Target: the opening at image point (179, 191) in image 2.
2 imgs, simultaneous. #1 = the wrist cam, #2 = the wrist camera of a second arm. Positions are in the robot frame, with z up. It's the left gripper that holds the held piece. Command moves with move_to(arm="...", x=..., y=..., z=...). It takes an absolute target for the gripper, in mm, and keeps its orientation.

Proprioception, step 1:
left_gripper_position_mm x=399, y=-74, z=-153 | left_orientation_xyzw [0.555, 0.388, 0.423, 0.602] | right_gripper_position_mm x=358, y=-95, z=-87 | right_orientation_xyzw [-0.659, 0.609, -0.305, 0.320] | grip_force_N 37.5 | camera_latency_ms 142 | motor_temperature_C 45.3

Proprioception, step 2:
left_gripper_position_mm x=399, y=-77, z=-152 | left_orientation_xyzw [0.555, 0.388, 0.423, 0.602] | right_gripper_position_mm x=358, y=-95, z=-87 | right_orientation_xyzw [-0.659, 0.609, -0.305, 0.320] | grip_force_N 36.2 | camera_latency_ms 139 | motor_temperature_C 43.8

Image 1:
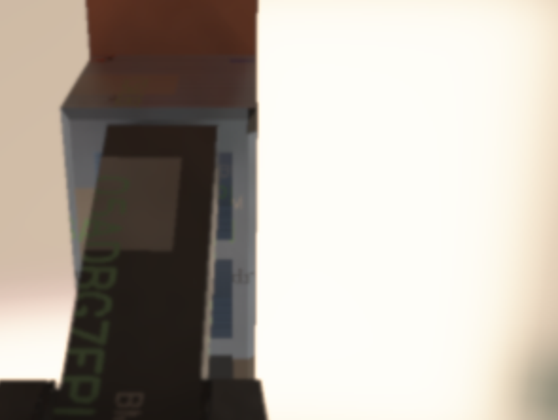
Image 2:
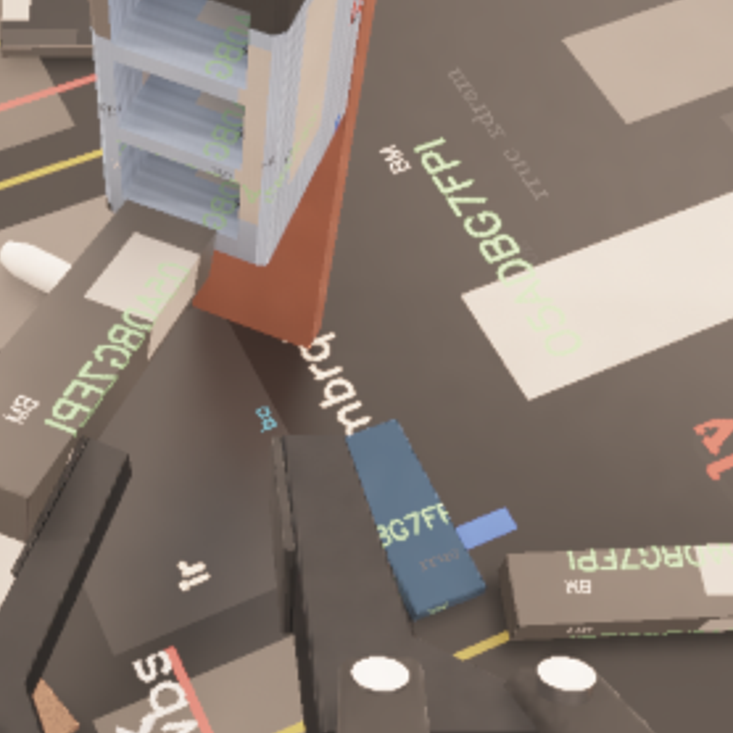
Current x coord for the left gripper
399 mm

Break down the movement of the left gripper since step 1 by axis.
x=0, y=-3, z=1
